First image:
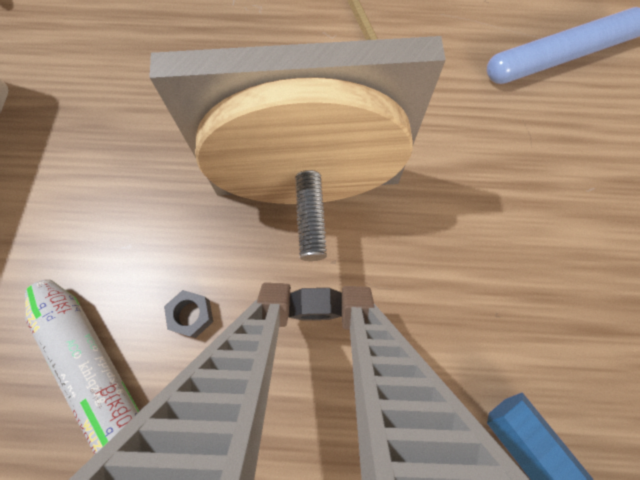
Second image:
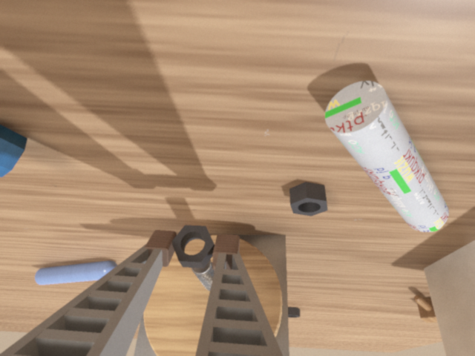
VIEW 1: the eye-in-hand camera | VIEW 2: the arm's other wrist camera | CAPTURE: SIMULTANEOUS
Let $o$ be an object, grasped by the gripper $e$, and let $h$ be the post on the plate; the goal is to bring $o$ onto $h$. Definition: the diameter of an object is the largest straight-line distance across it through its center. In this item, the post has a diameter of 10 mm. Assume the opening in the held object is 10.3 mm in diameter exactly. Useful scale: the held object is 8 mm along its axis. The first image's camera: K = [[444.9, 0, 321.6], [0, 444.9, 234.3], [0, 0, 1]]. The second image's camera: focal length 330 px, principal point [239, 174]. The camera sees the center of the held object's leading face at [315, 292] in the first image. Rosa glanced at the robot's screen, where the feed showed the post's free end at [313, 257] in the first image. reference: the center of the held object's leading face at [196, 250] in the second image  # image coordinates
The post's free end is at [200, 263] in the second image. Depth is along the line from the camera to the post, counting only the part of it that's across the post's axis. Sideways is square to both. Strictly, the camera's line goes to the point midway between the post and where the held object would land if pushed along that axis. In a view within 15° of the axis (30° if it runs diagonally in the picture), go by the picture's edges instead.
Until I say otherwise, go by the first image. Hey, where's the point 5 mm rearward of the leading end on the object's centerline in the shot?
[315, 306]

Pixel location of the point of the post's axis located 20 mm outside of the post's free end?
[317, 315]

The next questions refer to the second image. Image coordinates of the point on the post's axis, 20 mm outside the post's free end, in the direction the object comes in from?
[191, 248]

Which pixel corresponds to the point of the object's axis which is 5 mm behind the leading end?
[194, 245]

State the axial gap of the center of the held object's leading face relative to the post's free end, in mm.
11.7

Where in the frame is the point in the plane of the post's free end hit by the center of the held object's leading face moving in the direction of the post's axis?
[201, 258]

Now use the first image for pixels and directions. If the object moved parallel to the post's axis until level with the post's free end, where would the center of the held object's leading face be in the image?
[313, 259]

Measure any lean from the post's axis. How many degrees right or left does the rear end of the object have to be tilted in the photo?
2° right.

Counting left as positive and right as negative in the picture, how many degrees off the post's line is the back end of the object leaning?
2°

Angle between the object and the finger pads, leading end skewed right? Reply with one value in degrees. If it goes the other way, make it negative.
-4

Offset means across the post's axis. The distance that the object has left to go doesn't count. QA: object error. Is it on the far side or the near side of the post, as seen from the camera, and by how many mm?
Far side, 2.3 mm

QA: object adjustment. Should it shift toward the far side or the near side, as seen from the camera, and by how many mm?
Near side, 2.3 mm

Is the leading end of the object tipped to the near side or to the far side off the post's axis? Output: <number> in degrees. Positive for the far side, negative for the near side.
0
